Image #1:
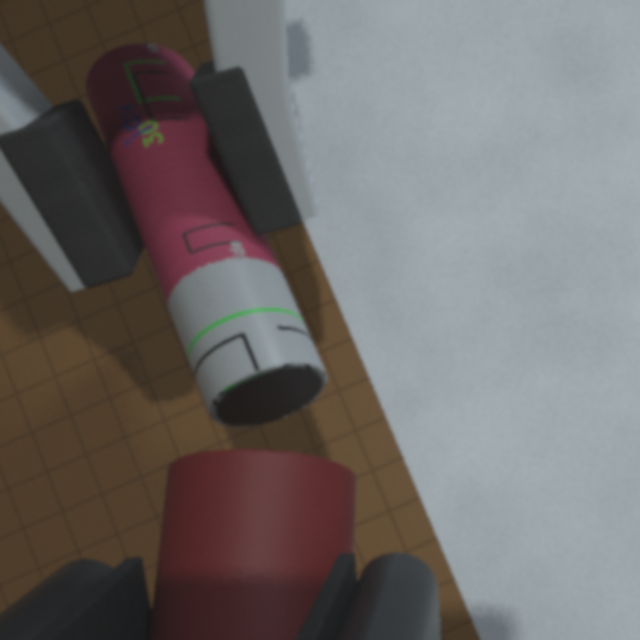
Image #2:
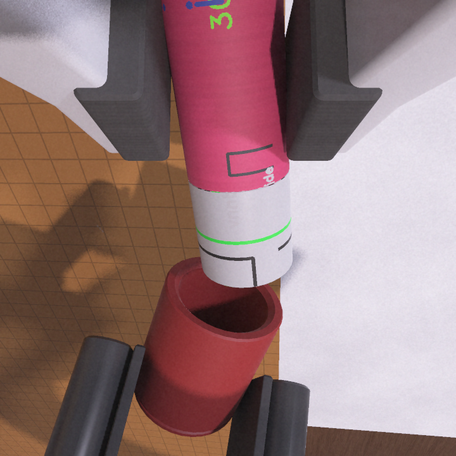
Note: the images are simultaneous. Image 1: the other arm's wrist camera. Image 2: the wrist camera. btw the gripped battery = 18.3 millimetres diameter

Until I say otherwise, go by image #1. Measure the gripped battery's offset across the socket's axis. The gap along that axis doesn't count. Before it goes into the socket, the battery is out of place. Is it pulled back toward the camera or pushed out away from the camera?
Pulled back

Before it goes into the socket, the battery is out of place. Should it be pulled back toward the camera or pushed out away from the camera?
Pushed out

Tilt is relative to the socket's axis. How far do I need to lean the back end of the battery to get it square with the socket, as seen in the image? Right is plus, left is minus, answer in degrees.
22.9°

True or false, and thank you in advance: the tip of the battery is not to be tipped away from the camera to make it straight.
False

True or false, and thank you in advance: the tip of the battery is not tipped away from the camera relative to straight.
True

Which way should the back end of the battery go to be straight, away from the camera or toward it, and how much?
Toward the camera, 8.9 degrees.
